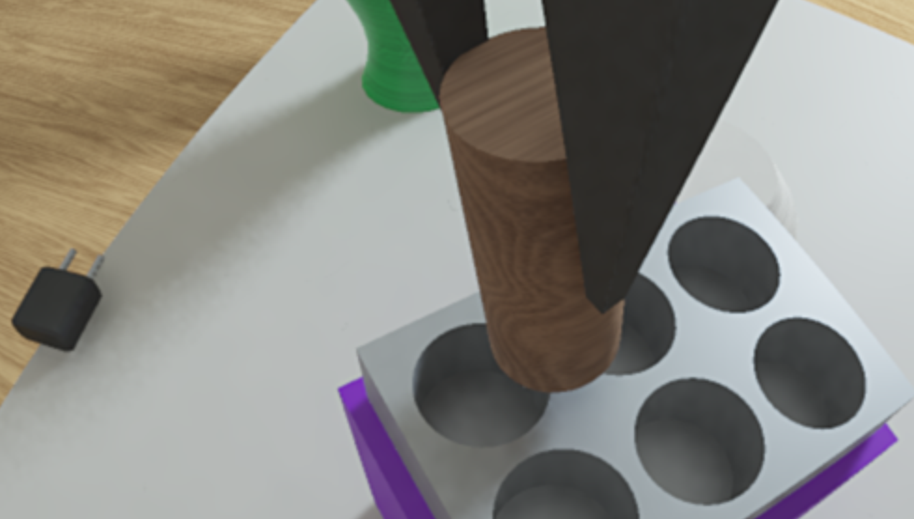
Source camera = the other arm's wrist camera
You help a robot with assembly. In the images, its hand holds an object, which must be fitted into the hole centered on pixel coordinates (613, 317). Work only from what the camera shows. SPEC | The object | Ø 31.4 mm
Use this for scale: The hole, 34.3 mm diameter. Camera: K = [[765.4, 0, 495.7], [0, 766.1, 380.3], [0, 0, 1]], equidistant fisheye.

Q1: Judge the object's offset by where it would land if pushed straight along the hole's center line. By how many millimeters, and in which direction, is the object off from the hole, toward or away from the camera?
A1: 15.7 mm toward the camera
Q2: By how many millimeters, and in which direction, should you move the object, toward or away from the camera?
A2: 15.7 mm away from the camera
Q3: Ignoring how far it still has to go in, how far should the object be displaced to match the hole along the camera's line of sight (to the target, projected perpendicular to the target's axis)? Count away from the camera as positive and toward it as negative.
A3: +15.7 mm
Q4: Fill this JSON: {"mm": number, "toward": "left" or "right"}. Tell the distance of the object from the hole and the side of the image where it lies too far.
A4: {"mm": 13.1, "toward": "left"}
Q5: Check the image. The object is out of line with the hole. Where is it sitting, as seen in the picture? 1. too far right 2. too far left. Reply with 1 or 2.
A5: 2
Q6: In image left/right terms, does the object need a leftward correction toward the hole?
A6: No
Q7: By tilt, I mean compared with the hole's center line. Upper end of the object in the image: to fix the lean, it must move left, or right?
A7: right
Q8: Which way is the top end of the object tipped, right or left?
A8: It's tipped left.
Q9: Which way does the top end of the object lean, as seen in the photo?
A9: Left
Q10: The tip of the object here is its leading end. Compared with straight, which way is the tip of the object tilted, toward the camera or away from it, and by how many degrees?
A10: Away from the camera, 3.6°
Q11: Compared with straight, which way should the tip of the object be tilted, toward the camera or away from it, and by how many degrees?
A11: Toward the camera, 3.6°
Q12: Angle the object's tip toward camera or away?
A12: toward
